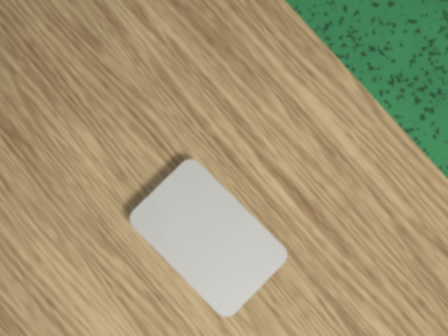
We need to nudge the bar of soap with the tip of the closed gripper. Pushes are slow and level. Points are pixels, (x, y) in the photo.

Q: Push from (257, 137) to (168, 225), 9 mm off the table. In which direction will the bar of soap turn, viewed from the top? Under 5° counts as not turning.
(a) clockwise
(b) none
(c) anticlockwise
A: c
